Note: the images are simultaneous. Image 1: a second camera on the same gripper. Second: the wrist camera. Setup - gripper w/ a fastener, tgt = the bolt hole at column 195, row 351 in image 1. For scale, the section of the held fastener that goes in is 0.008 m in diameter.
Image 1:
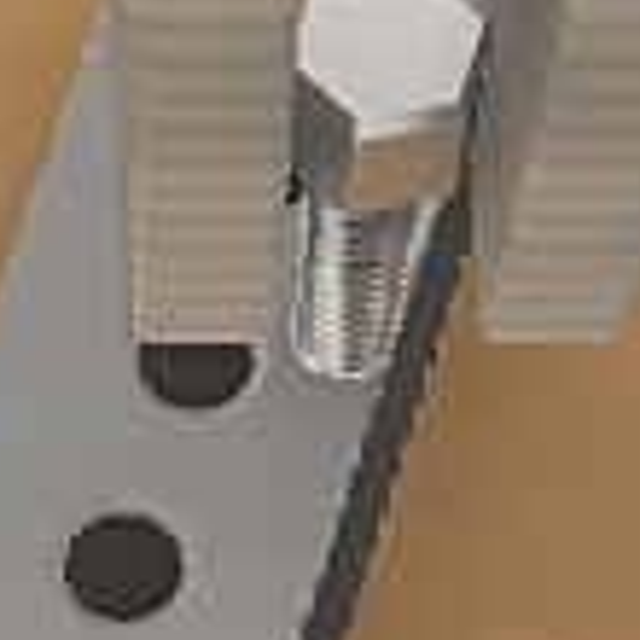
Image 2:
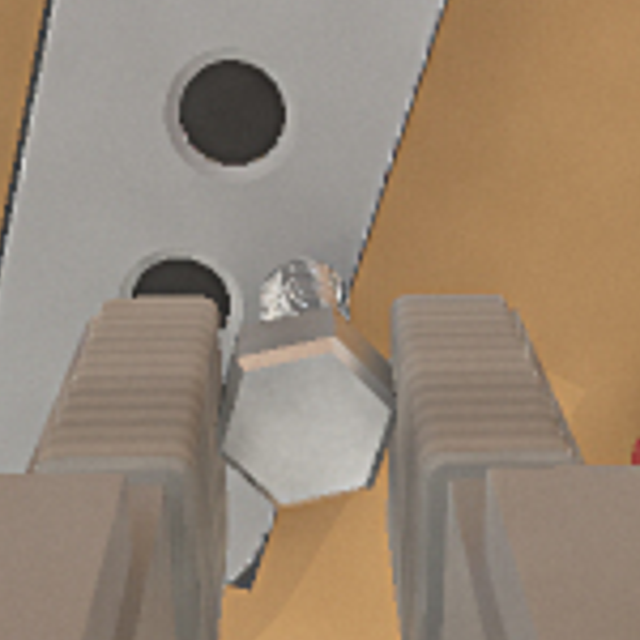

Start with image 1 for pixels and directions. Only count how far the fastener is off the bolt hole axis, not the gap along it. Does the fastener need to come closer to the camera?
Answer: Yes.
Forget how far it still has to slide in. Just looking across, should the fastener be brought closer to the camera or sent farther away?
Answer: closer
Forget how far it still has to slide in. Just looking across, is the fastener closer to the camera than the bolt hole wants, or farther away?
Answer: farther away
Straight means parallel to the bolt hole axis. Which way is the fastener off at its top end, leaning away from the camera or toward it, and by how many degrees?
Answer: Away from the camera, 3°
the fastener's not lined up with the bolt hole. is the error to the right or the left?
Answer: to the right
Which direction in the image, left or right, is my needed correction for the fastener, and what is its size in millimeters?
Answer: Left, 11 mm
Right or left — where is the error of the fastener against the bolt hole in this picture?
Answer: Right
